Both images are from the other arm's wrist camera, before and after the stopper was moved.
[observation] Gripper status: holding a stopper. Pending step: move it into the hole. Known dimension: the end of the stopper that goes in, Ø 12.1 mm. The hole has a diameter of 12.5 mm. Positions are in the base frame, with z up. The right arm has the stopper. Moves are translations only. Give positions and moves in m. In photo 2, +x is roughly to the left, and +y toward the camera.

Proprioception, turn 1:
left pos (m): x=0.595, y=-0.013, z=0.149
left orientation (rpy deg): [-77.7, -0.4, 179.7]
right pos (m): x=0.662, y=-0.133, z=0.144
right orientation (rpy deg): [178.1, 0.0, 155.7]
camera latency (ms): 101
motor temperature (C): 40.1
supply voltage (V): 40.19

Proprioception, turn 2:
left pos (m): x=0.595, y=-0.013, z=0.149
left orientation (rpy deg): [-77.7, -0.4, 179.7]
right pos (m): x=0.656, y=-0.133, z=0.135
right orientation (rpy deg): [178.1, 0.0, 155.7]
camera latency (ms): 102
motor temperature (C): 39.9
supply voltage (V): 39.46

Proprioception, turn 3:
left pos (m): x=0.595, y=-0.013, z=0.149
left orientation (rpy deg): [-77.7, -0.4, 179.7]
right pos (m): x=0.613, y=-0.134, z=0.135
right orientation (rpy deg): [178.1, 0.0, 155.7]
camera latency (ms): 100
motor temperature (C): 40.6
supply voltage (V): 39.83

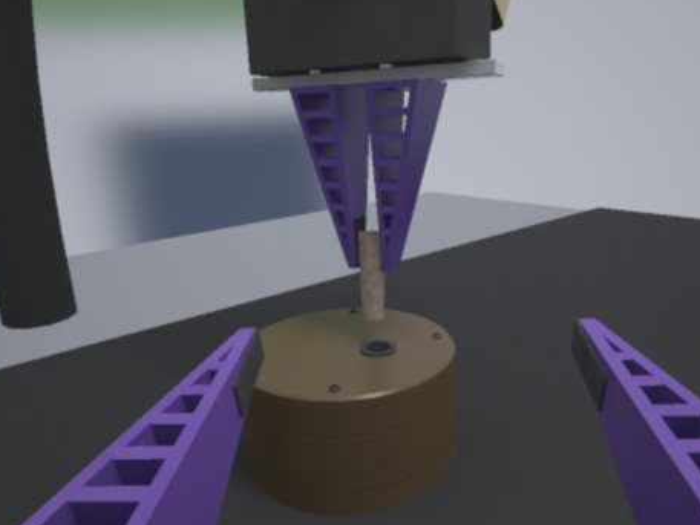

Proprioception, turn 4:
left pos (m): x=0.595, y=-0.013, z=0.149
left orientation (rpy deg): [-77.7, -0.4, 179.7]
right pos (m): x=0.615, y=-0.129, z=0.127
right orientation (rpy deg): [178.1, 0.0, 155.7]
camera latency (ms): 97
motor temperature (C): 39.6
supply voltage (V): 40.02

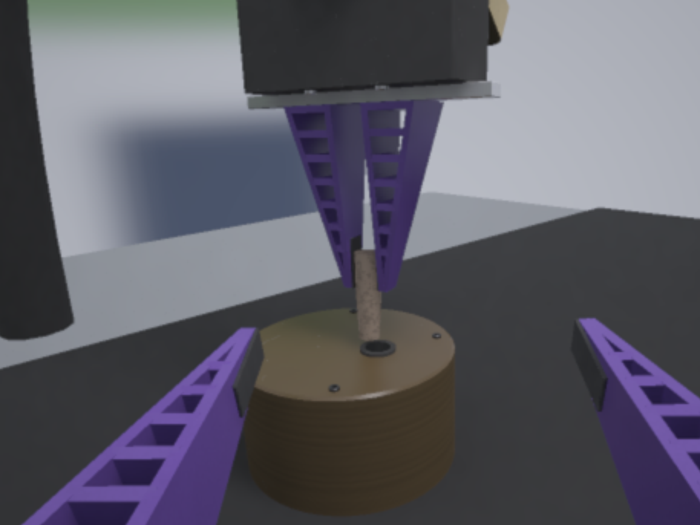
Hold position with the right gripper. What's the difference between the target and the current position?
x=0.000, y=0.000, z=0.000
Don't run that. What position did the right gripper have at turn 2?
x=0.656, y=-0.133, z=0.135
